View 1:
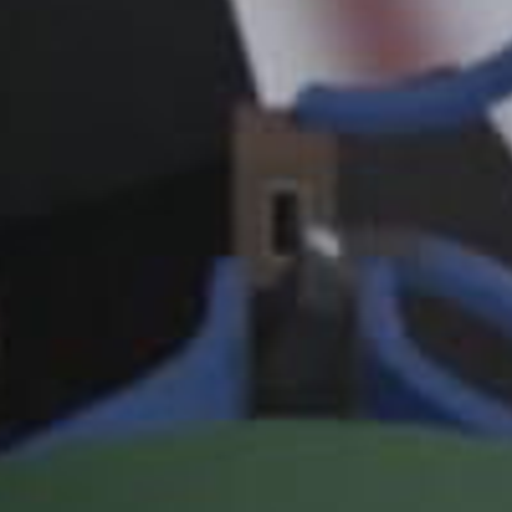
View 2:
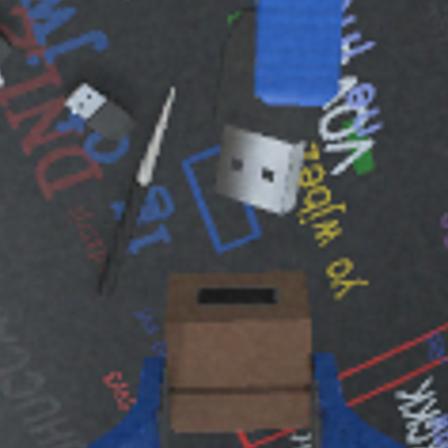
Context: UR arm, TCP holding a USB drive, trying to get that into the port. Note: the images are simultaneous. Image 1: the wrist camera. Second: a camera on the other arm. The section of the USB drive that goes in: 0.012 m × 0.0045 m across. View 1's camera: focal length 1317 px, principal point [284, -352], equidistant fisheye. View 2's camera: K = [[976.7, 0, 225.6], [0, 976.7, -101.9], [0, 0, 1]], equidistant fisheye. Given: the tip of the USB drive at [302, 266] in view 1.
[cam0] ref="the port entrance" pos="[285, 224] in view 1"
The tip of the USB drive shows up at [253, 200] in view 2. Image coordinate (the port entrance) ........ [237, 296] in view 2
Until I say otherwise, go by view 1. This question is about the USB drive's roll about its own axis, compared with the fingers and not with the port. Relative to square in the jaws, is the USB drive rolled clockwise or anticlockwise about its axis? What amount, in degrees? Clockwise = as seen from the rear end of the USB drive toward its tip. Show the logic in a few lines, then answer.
Across its tip, its midline runs from [288, 259] to [316, 274]
Square in the fingers, that would run from [286, 266] to [318, 266]
So it's rolled about 30° clockwise
=> 30° clockwise
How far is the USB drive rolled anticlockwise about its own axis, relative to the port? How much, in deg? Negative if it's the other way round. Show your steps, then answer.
Across its tip, its midline runs from [288, 259] to [316, 274]
Matched to the port, that would run from [286, 266] to [318, 266]
So it's rolled about 30° clockwise
=> -30
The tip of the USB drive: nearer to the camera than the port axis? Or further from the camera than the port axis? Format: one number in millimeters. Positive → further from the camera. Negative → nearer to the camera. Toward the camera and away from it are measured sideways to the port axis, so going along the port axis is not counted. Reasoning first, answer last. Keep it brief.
View 1: tip at [302, 266], port at [285, 224]
View 2: tip at [253, 200], port at [237, 296]
Let g be the gap along the axis, d the offset away from view 1's camera, and s the offset to the right in view 1
s ≈ 1.8 mm
In view 1 it looks 6.2 mm out along the axis: 0.46 g + 0.89 d - 0.01 s = 6.2
In view 2 it looks 14.8 mm out along the axis: 0.85 g - 0.05 d - 0.53 s = 14.8
Solving: g = 18.4 mm, d = -2.5 mm
=> -2.5
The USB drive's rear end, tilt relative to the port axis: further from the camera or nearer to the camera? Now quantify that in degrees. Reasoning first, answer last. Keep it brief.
Tip at [302, 266]
20 mm back along its center line: [300, 320]
If it were straight, that would be at [310, 341]
The difference has a component of 21.2 px nearer to the camera
At about 6.54 px/mm, that's 21.2 / 6.54 = 3.2 mm
Its rear end leans asin(3.2 / 20) = 9° that way, so its tip points further from the camera
=> 9° nearer
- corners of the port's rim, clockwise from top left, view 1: [269, 189], [301, 188], [301, 258], [269, 259]
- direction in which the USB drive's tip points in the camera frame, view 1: [0.03, 0.12, 0.99]
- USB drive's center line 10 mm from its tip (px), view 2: [263, 139]
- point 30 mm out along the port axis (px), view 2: [234, 128]
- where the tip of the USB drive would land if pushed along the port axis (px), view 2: [254, 301]
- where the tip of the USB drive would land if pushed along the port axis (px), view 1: [296, 208]
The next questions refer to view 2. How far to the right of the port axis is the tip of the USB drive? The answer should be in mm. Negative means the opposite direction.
+2.7
